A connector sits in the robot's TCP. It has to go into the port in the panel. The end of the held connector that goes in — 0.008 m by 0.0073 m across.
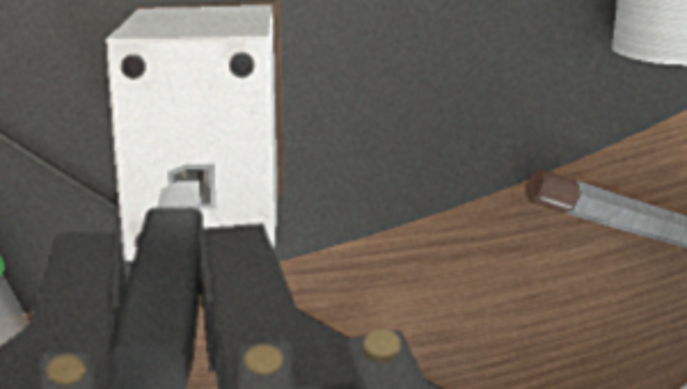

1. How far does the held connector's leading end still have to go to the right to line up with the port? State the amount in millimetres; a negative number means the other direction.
1.3
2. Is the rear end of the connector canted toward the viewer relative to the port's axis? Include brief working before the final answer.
If it were straight, the connector would be seen about 27° from end-on
It's seen about 30° from end-on
Its rear end leans 30 - 27 = 3° away from the viewer, so its tip points toward the viewer
=> no
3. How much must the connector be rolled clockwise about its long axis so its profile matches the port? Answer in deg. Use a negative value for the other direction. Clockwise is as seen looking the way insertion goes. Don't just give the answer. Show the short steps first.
Across its tip, its midline runs from (162, 199) to (200, 199)
Matched to the port, that would run from (162, 199) to (200, 199)
So it's rolled about 0°
=> 0
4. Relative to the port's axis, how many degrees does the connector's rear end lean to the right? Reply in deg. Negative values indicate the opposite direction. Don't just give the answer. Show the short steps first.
Tip at (181, 199)
30 mm back along its center line: (165, 289)
If it were straight, that would be at (154, 278)
The difference has a component of 13.2 px to the right
At about 6.4 px/mm, that's 13.2 / 6.4 = 2.1 mm
Its rear end leans asin(2.1 / 30) = 4° that way, so its tip points to the left
=> 4
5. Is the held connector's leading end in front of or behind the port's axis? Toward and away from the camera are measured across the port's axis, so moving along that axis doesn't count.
in front
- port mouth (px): (191, 187)
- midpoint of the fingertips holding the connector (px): (162, 268)
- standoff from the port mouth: 12.4 mm
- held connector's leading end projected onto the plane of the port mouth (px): (189, 174)
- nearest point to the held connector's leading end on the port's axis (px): (183, 212)
